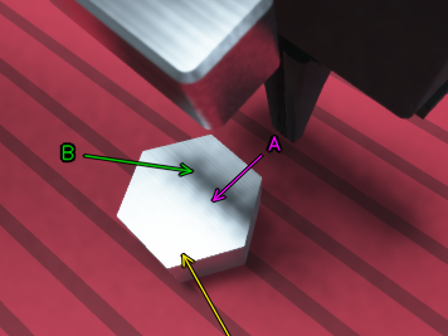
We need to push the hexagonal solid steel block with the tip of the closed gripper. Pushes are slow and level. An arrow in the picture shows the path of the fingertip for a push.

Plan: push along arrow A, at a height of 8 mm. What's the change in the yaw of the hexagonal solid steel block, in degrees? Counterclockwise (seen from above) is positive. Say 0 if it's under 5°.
0
